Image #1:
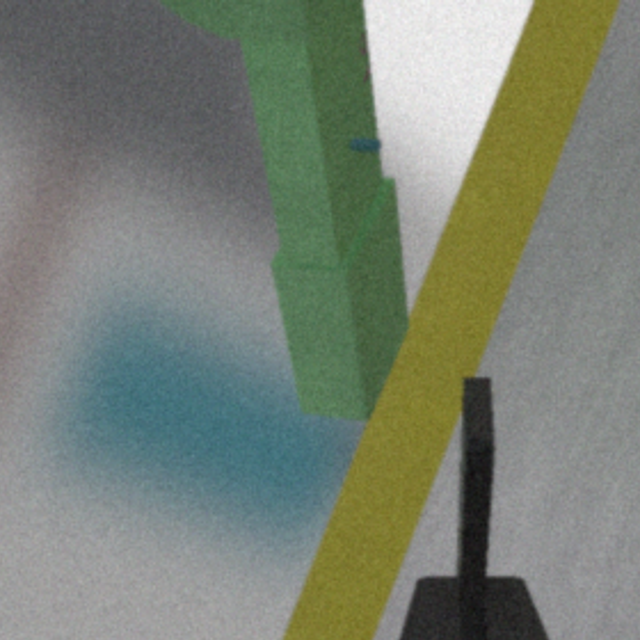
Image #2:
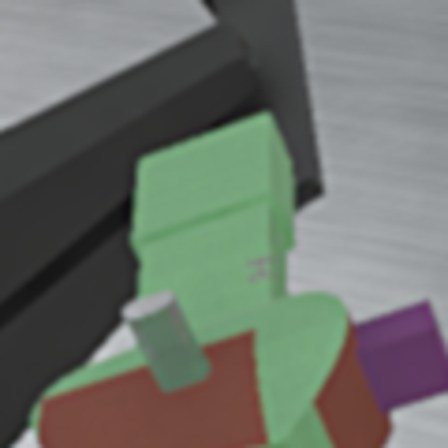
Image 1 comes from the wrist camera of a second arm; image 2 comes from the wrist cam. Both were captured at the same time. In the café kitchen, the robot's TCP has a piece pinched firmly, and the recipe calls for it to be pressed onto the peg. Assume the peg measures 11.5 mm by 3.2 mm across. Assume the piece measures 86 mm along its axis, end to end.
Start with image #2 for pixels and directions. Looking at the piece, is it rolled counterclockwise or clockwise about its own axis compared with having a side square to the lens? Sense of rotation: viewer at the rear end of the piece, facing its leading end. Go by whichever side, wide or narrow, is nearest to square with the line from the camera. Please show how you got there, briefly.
Across its leading end, its midline runs from [150, 186] to [281, 138]
Square to the camera, that would run from [145, 162] to [285, 163]
So it's rolled about 23° counterclockwise
Answer: counterclockwise

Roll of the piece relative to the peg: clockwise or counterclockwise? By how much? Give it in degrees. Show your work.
Across its leading end, its midline runs from [150, 186] to [281, 138]
Matched to the peg, that would run from [159, 200] to [272, 124]
So it's rolled about 15° clockwise
Answer: clockwise, 15°

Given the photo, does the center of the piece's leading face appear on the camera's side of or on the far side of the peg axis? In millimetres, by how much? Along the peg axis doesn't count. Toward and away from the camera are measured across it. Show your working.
Image #2: leading end at [215, 162], peg at [278, 215]
Image #1: leading end at [357, 369], peg at [478, 406]
Let g be the gap along the axis, d the offset away from image #2's camera, and s the offset to the right in image #2
s ≈ -6.6 mm
In image #2 it looks -6.7 mm out along the axis: 0.54 g + 0.84 d + 0.02 s = -6.7
In image #1 it looks 3.3 mm out along the axis: 0.75 g - 0.31 d + 0.59 s = 3.3
Solving: g = 5.0 mm, d = -11.0 mm
Answer: camera's side, 11.0 mm

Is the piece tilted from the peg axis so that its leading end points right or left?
right

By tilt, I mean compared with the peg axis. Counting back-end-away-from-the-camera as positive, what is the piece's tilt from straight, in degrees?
-3 degrees

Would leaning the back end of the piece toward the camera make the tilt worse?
Yes
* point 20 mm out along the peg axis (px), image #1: [487, 246]
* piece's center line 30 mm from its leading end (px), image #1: [316, 90]
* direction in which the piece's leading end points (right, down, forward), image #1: [0.07, 0.66, 0.75]
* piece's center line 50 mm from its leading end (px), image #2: [211, 429]
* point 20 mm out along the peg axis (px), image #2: [290, 314]
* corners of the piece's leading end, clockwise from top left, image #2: [137, 159], [269, 110], [292, 166], [163, 212]
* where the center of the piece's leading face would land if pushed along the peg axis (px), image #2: [213, 139]
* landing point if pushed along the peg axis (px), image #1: [359, 406]

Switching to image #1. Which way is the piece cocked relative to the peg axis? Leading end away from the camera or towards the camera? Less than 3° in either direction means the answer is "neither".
neither
